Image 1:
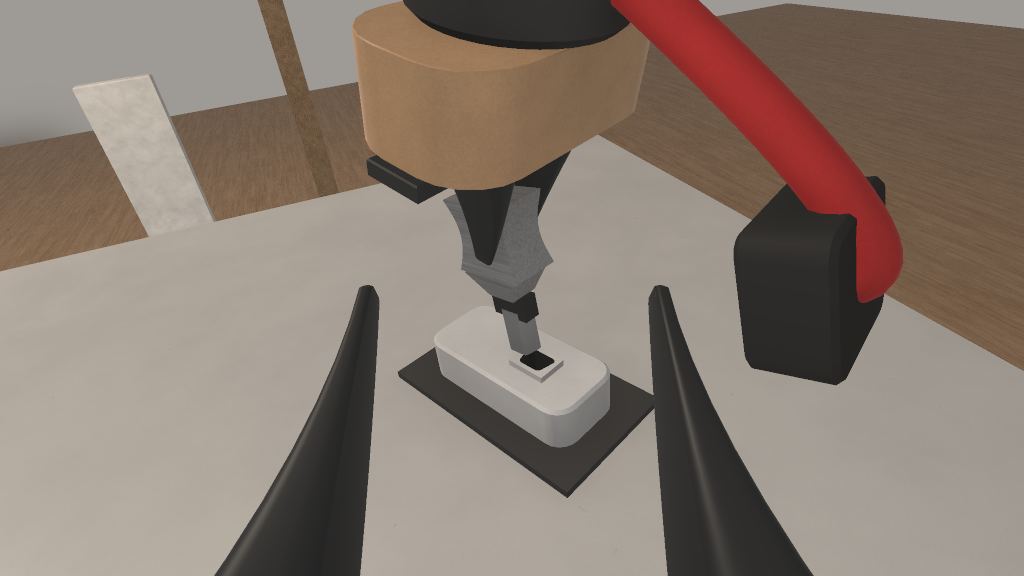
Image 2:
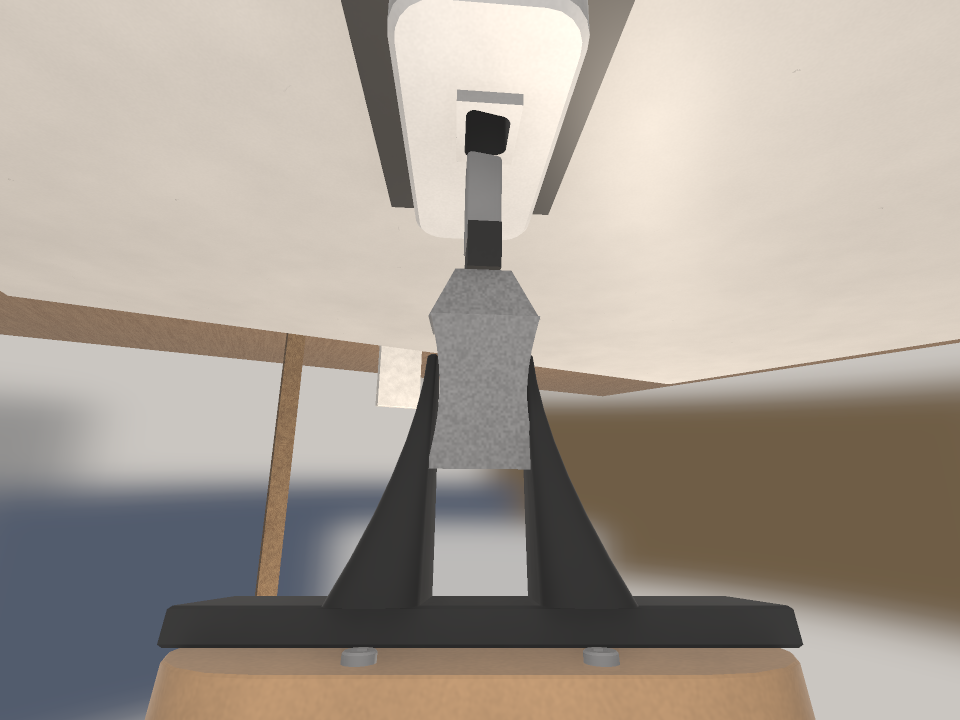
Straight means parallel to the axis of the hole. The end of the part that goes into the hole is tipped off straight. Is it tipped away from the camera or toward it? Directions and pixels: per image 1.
toward

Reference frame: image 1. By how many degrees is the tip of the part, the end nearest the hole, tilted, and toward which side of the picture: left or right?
5.1° to the right

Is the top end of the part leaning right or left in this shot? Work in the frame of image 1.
Left.

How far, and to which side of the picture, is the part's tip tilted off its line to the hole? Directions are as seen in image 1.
5.1° to the right

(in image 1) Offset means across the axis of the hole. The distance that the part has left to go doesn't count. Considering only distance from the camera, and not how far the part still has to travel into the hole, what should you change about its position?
Move it closer to the camera

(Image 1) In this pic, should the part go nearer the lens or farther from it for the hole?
Nearer

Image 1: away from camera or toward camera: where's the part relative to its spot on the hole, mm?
away from camera, 5 mm

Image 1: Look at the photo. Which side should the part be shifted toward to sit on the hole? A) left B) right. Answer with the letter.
B
